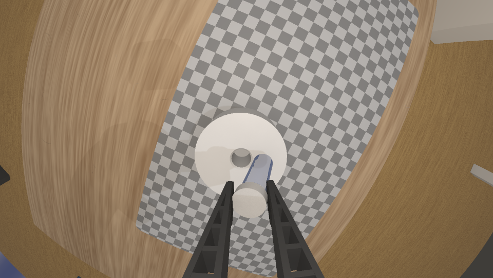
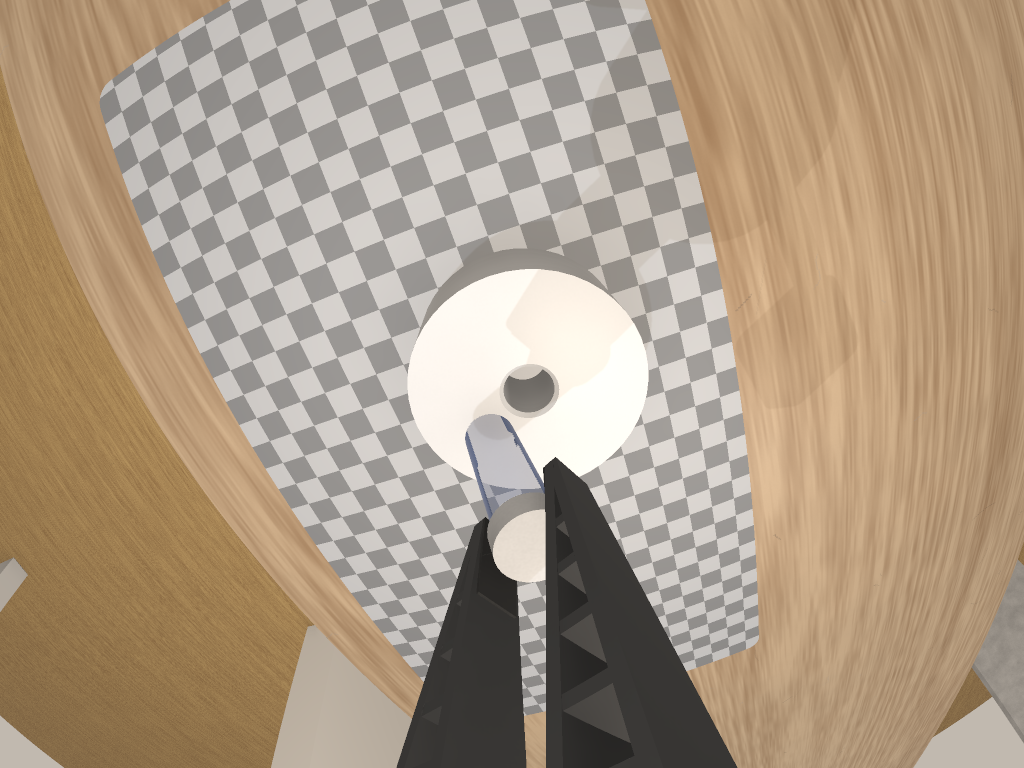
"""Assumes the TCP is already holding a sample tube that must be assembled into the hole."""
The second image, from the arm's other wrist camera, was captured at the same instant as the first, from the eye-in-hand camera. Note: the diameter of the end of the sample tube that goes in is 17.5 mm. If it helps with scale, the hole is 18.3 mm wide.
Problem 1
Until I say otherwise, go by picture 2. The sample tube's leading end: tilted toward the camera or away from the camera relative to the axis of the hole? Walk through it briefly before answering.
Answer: Leading end at [489, 436]
50 mm back along its center line: [519, 508]
If it were straight, that would be at [492, 529]
The difference has a component of 16.4 px toward the camera
At about 2.86 px/mm, that's 16.4 / 2.86 = 5.7 mm
Its rear end leans asin(5.7 / 50) = 7° that way, so its leading end points away from the camera
Answer: Away
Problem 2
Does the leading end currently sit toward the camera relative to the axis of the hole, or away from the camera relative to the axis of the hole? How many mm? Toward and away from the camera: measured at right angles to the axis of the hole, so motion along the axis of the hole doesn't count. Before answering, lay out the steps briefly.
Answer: Picture 2: leading end at [489, 436], hole at [529, 391]
Picture 1: leading end at [263, 162], hole at [241, 159]
Let g be the gap along the axis, d the offset away from picture 2's camera, and s the offset to the right in picture 2
s ≈ -15.5 mm
In picture 2 it looks 12.9 mm out along the axis: 0.44 g + 0.89 d + 0.08 s = 12.9
In picture 1 it looks 2.0 mm out along the axis: 0.36 g - 0.76 d - 0.54 s = 2.0
Solving: g = 7.8 mm, d = 12.1 mm
Answer: Away, 12.1 mm
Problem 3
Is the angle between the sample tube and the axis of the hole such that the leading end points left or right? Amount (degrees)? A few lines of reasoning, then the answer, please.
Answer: Leading end at [489, 436]
50 mm back along its center line: [519, 508]
If it were straight, that would be at [492, 529]
The difference has a component of 29.7 px right
At about 3.73 px/mm, that's 29.7 / 3.73 = 8.0 mm
Its rear end leans asin(8.0 / 50) = 9° that way, so its leading end points left
Answer: Left, 9°
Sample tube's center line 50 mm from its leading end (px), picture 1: [253, 189]
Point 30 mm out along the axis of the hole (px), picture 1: [240, 172]
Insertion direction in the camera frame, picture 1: [-0.01, -0.25, 0.97]
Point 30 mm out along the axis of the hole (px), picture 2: [537, 434]
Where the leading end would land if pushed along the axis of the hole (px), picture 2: [489, 425]
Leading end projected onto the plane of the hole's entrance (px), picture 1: [262, 159]
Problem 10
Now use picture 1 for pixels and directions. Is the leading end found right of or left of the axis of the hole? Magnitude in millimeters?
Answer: Right, 19.5 mm
